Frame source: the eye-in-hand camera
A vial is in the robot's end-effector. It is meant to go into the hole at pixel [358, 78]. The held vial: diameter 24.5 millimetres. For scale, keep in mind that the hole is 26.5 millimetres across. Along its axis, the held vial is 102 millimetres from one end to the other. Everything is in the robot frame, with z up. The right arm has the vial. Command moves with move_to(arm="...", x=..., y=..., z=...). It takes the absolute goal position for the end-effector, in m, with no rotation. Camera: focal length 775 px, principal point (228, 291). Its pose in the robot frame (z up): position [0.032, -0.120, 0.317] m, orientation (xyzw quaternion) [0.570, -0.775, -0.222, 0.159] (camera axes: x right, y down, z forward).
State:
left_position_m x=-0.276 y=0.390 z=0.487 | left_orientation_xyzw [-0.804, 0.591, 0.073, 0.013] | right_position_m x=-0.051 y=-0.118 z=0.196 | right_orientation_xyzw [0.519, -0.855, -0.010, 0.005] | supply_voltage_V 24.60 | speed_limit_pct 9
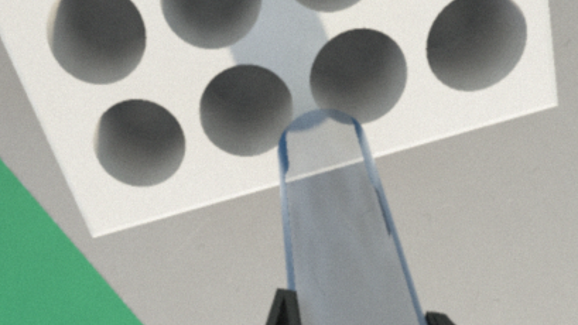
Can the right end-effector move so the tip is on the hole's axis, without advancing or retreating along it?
move_to(arm="right", x=-0.038, y=-0.132, z=0.196)

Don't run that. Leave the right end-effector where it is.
move_to(arm="right", x=-0.051, y=-0.118, z=0.196)
